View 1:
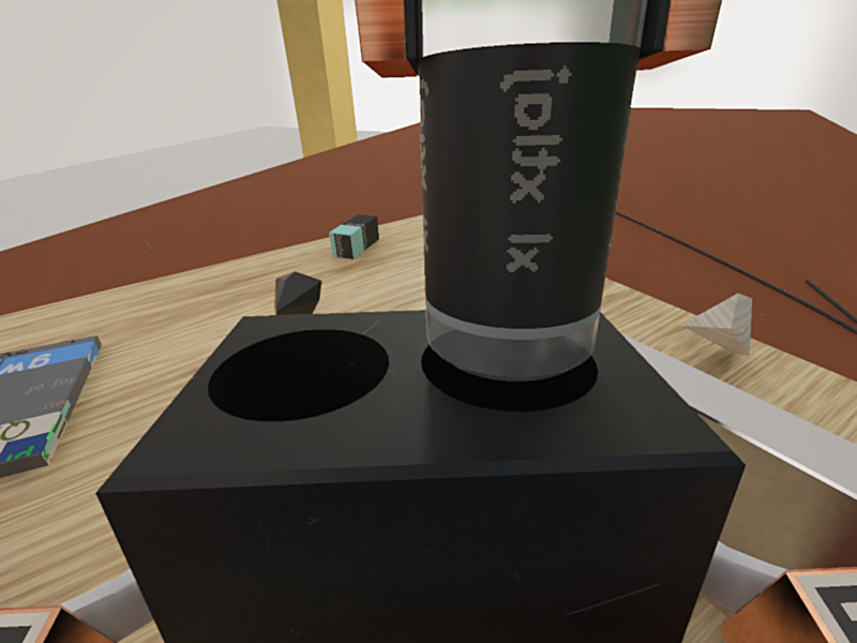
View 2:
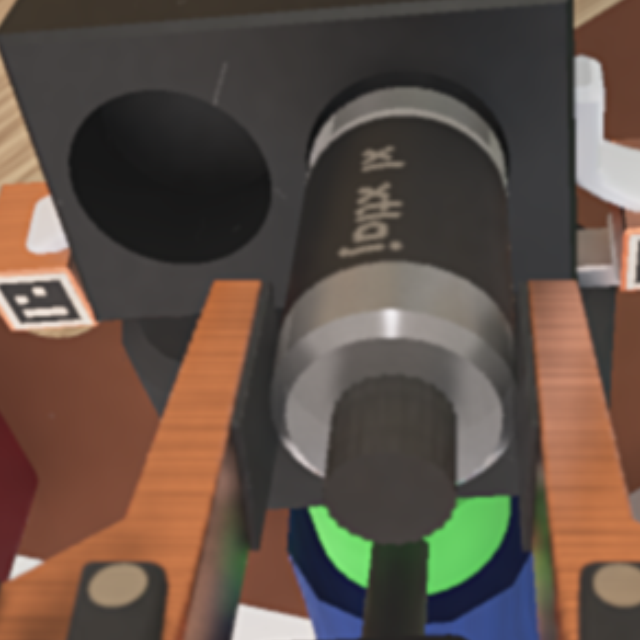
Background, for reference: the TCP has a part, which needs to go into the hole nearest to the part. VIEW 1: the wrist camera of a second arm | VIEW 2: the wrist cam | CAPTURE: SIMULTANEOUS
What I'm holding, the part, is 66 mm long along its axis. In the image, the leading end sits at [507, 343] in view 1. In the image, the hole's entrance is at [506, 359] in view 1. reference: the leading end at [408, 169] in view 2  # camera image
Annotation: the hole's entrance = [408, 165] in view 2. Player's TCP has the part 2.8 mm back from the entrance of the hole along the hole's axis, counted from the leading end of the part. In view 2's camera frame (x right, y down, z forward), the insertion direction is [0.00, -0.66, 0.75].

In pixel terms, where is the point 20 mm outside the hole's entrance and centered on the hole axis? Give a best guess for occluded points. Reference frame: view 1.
[513, 248]

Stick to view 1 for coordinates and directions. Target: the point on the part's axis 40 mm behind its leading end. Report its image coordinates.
[522, 84]

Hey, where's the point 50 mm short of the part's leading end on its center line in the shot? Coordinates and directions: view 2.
[395, 397]

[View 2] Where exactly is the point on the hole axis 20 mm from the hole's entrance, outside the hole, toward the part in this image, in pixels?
[403, 241]

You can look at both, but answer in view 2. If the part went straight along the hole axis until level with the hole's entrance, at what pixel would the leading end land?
[408, 160]

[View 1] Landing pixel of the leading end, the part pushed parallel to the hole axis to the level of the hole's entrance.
[507, 357]
